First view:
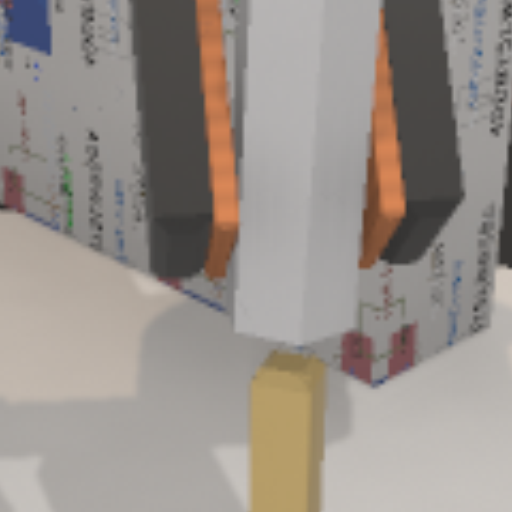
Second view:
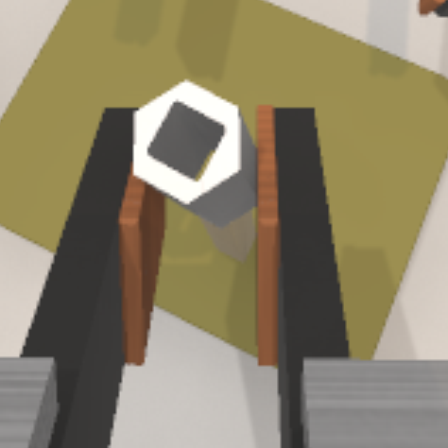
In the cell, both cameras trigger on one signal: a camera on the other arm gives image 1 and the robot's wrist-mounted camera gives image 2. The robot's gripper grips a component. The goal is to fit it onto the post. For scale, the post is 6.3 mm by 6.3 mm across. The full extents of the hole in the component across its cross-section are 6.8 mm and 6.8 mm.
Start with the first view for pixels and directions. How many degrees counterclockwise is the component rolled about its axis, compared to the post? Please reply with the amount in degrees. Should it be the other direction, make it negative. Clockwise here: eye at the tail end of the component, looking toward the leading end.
-3
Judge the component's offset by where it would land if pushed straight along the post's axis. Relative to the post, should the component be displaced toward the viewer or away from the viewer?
Away from the viewer
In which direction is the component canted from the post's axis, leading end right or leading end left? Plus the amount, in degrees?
left, 2 degrees
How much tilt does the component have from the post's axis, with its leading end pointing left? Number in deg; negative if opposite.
2
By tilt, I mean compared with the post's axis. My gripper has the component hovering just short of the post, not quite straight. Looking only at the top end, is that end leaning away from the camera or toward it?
Away from the camera.
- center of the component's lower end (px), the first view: (287, 318)
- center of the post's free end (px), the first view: (289, 362)
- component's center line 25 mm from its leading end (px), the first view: (304, 67)
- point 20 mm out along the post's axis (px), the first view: (295, 176)
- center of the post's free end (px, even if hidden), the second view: (219, 195)
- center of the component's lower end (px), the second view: (220, 181)
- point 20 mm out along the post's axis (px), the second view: (210, 169)
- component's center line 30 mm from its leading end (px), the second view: (193, 148)
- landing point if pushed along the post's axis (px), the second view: (222, 187)
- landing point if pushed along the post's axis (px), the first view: (286, 368)
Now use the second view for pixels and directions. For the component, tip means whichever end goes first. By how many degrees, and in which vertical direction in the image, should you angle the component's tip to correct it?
3° down
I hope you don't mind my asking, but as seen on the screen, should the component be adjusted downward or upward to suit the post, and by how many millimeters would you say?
Downward, 1.1 mm
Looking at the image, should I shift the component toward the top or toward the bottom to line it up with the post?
Shift it toward the bottom of the image.
